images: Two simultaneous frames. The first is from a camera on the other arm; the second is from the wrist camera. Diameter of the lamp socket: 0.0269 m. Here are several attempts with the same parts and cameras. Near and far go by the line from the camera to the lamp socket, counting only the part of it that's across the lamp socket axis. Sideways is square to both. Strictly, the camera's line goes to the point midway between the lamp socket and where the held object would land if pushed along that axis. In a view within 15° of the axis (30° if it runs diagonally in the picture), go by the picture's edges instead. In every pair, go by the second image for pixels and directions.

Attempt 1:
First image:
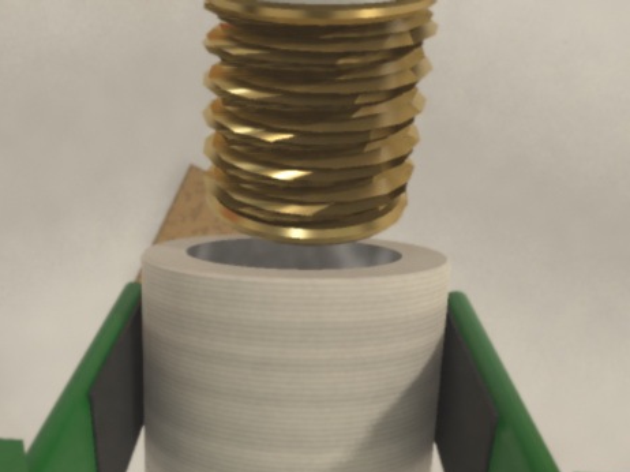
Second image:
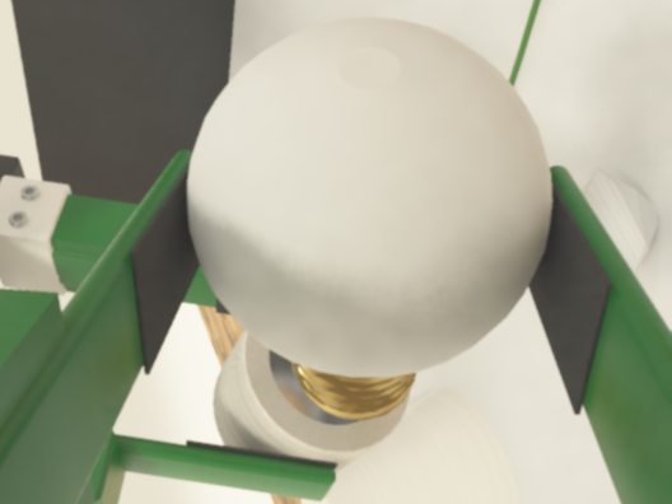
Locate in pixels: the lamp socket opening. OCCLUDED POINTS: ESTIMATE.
(329, 361)
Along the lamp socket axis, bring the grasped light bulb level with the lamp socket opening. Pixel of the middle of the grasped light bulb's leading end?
(343, 370)

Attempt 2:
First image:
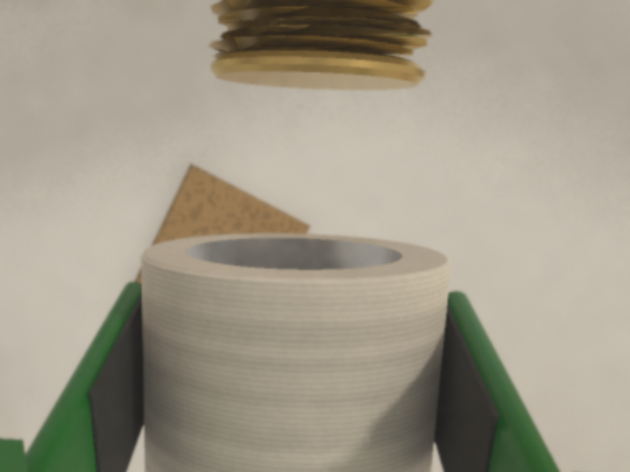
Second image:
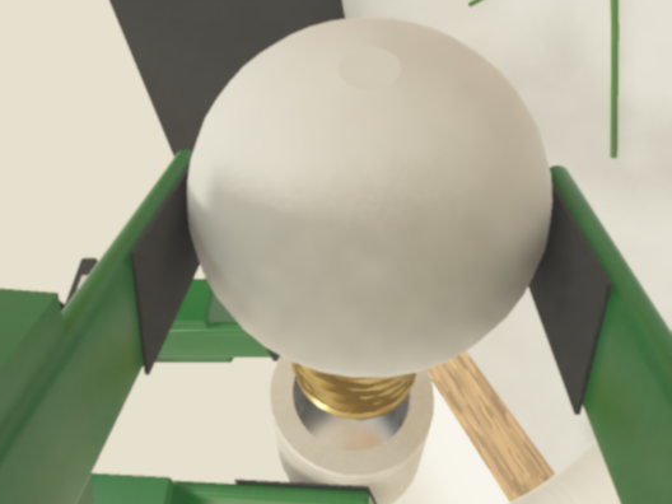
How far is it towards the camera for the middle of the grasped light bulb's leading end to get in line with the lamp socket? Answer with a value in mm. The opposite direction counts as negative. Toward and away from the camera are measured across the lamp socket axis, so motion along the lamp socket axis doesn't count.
-1.9
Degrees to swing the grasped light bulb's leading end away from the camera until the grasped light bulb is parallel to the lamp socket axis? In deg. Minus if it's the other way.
-3
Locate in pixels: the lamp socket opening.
(350, 392)
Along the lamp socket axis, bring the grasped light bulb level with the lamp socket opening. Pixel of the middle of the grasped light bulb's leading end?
(351, 400)

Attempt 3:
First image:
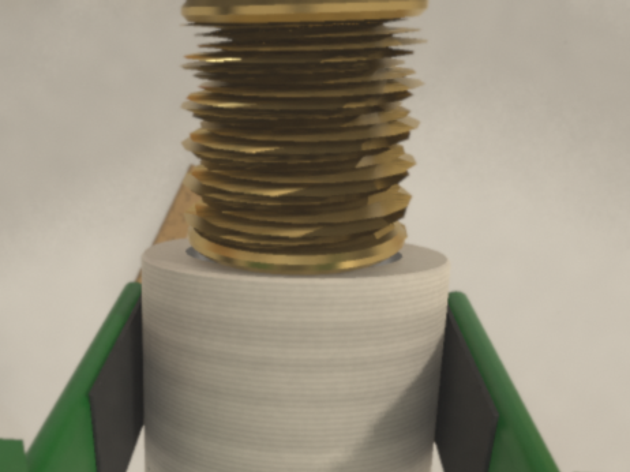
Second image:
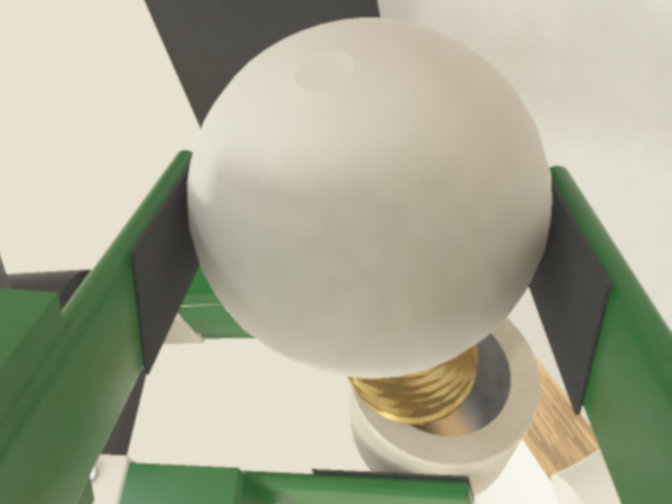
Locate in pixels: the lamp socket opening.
(441, 369)
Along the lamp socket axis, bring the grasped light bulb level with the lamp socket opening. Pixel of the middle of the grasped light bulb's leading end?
(411, 368)
